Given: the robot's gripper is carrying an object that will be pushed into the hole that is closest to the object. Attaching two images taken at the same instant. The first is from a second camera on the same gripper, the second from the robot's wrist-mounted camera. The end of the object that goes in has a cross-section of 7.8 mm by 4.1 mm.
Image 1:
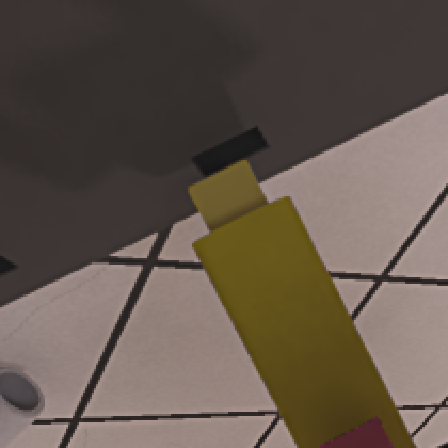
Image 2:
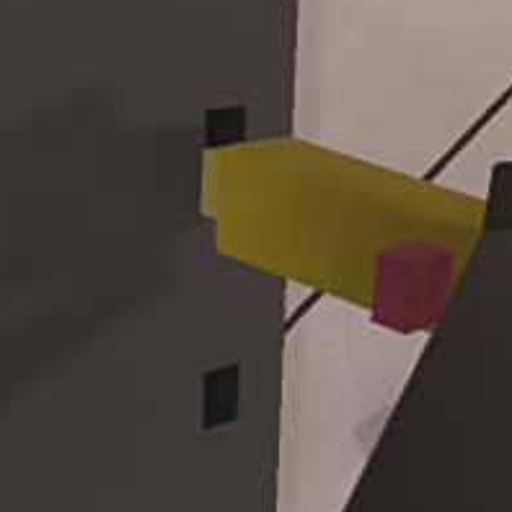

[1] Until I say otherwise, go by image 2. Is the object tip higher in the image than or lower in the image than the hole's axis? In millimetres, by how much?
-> lower, 4.2 mm
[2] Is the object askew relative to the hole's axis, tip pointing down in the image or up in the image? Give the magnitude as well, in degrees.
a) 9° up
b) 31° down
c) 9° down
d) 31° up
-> c
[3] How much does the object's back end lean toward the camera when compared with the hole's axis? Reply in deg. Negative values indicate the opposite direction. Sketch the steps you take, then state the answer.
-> Tip at (214, 178)
30 mm back along its center line: (419, 252)
If it were straight, that would be at (373, 278)
The difference has a component of 31.1 px away from the camera
At about 6.59 px/mm, that's 31.1 / 6.59 = 4.7 mm
Its back end leans asin(4.7 / 30) = 9° that way, so its tip points toward the camera
Final answer: -9
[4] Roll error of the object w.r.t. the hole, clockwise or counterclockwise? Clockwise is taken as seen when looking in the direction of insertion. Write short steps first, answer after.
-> Across its tip, its midline runs from (212, 210) to (216, 146)
Matched to the hole, that would run from (215, 210) to (214, 147)
So it's rolled about 5° clockwise
Final answer: clockwise
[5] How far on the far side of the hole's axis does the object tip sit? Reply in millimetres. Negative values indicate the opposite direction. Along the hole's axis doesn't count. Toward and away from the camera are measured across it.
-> -2.5
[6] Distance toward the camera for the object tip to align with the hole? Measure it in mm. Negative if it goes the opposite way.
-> -2.5
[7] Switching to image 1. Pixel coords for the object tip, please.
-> (219, 178)
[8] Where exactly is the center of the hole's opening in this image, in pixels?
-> (230, 152)
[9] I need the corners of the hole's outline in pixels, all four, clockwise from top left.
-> (191, 158), (256, 127), (268, 147), (205, 177)
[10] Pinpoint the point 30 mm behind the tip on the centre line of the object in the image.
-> (335, 405)
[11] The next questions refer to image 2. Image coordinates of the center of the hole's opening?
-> (225, 144)
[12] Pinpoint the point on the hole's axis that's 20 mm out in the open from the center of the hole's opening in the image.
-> (324, 202)
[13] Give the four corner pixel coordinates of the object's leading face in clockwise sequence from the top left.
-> (203, 148), (229, 144), (225, 208), (199, 213)
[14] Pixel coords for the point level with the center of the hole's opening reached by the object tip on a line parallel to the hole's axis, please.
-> (192, 165)
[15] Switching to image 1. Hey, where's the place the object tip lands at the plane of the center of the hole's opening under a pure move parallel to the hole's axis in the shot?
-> (203, 142)
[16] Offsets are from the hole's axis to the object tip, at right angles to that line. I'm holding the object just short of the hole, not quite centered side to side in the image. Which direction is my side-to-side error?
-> Leftward.
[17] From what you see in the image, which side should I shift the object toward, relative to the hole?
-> The right
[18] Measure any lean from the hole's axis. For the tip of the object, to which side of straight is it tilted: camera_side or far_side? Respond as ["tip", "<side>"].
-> ["tip", "camera_side"]
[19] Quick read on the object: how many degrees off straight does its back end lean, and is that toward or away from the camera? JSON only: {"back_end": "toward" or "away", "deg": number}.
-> {"back_end": "away", "deg": 12}
